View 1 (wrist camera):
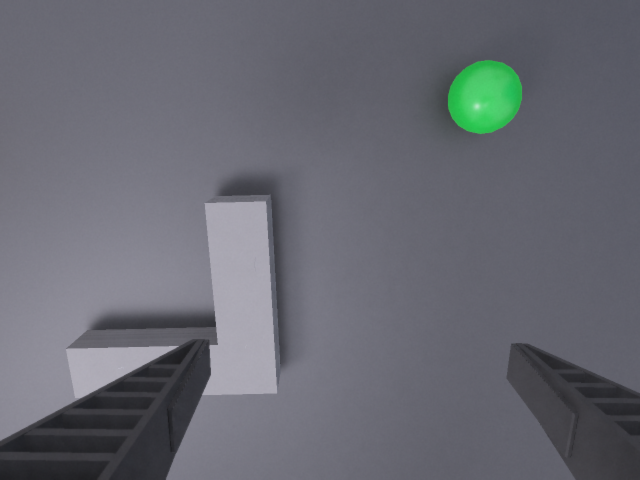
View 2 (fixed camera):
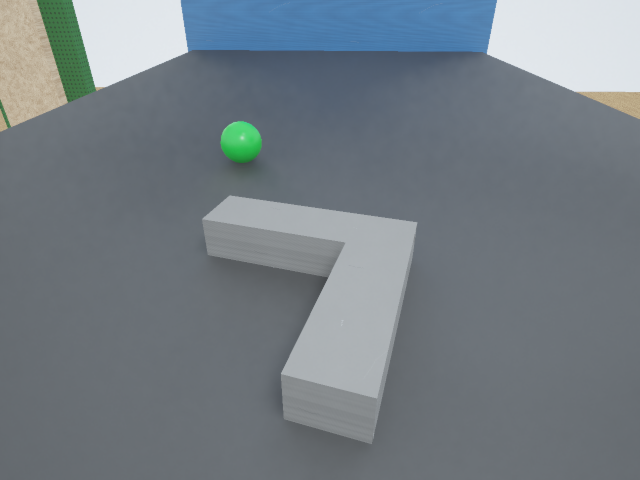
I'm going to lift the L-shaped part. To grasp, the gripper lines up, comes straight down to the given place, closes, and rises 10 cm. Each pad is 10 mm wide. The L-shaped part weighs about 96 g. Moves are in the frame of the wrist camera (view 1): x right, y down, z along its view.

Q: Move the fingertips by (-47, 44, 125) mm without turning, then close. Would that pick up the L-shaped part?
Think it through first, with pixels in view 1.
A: Open fingertips: (182, 375) and (324, 377)
Their height above the table: 8 mm
Way in: a finger hits the L-shaped part at (175, 395).
Answer: No.

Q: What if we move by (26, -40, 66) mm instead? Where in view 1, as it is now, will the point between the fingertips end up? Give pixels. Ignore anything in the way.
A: (407, 219)

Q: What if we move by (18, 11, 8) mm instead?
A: (419, 391)
